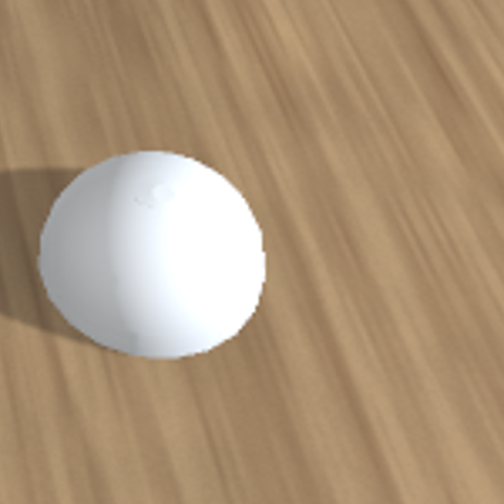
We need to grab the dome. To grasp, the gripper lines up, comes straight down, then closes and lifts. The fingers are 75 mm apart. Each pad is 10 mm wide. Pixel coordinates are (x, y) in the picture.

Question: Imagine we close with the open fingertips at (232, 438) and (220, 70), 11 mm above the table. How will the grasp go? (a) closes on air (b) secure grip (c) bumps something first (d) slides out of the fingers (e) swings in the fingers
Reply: d
